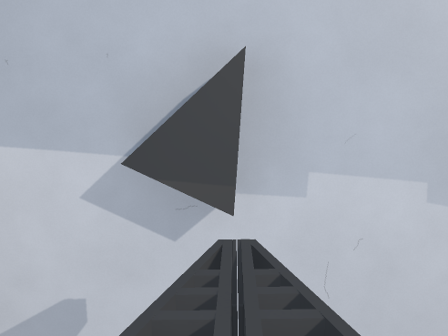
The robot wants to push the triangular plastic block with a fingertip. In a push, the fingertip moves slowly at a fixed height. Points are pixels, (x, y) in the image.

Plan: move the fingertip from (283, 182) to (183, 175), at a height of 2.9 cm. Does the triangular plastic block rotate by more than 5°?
Yes
